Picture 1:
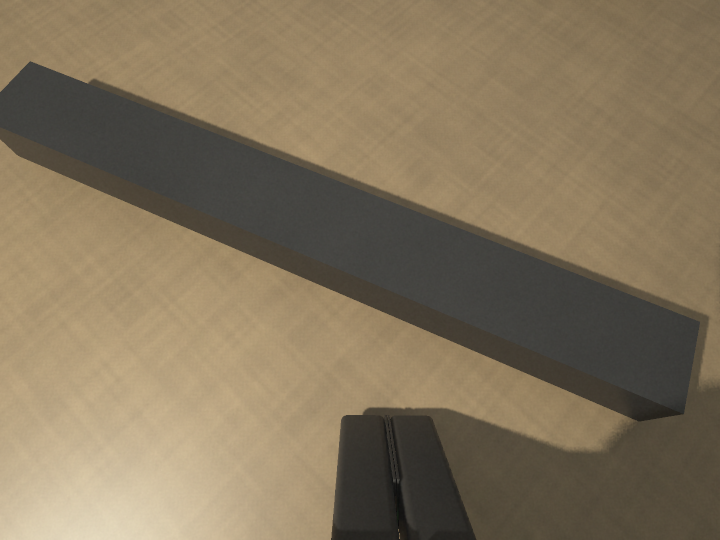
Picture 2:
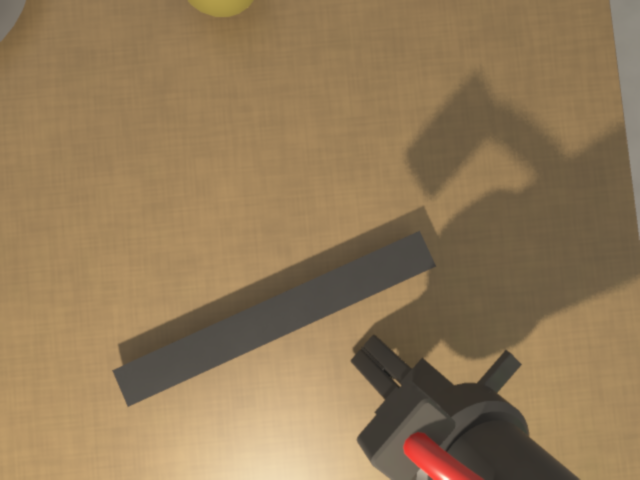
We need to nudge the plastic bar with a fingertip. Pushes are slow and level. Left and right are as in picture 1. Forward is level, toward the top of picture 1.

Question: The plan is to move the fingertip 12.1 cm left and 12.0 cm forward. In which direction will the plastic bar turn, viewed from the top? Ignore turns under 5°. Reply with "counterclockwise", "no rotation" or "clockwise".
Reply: clockwise

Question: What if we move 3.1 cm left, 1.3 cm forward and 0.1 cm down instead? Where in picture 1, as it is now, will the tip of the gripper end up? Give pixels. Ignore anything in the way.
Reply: (293, 395)
